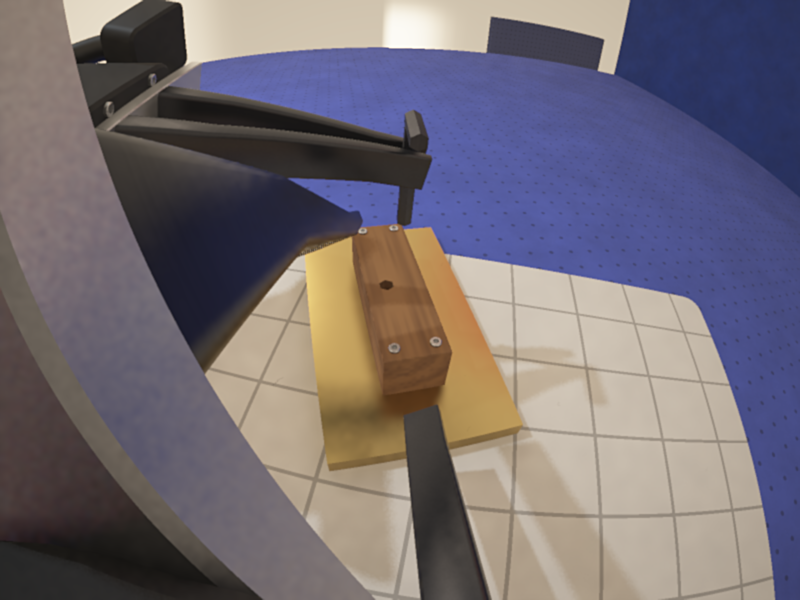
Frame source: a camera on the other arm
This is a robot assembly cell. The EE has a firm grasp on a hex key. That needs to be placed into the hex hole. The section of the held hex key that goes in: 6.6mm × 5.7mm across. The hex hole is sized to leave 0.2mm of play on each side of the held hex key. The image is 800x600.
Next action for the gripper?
Tilt the hex key's rear end 5° to the far side, pivoting on its tip. Twist it 8° counterclockwise, as seen from its rear end. Move the hex key 0.0061 m left and 0.0014 m to the near side. Then push it straight in.
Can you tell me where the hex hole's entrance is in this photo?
(386, 284)
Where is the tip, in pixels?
(403, 222)
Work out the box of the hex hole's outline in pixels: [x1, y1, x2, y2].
[379, 280, 393, 289]
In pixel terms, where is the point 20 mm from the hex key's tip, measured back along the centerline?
(407, 181)
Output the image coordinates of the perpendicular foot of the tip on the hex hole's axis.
(388, 223)
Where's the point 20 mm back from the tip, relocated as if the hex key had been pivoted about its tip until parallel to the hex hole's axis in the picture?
(406, 178)
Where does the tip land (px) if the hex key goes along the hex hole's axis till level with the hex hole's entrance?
(399, 283)
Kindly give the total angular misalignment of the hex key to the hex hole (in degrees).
6°
